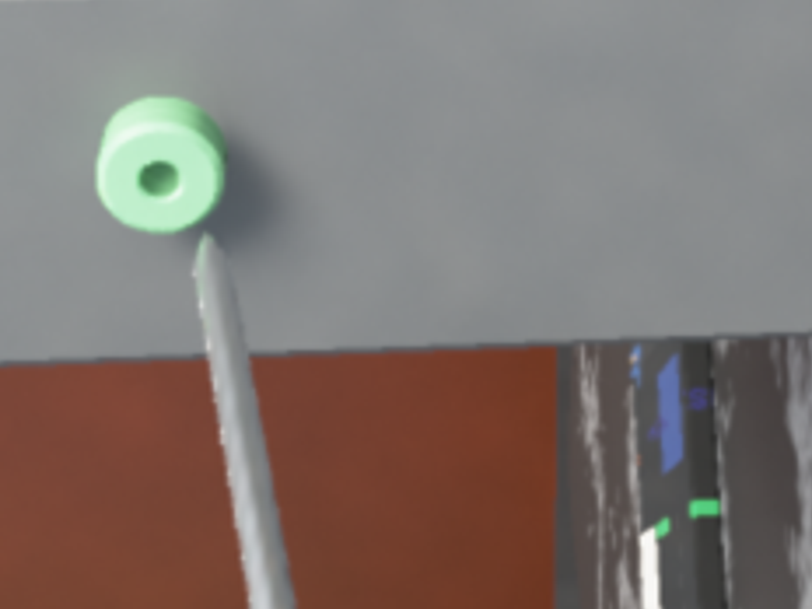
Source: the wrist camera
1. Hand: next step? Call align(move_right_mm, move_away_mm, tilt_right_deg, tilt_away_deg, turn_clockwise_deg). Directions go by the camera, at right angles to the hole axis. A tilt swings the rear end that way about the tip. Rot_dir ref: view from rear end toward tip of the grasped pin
align(-2.7, 1.6, -9, -4, 0)
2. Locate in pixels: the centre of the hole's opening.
x=160, y=181
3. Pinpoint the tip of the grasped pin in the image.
x=206, y=235
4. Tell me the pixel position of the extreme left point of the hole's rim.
x=139, y=178
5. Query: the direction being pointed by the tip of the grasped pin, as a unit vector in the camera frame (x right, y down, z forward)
[-0.22, -0.50, 0.84]
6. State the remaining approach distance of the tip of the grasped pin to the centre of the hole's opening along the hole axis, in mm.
8.2 mm
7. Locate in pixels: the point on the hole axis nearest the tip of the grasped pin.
x=148, y=256
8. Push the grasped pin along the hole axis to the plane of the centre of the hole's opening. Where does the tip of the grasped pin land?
x=214, y=161
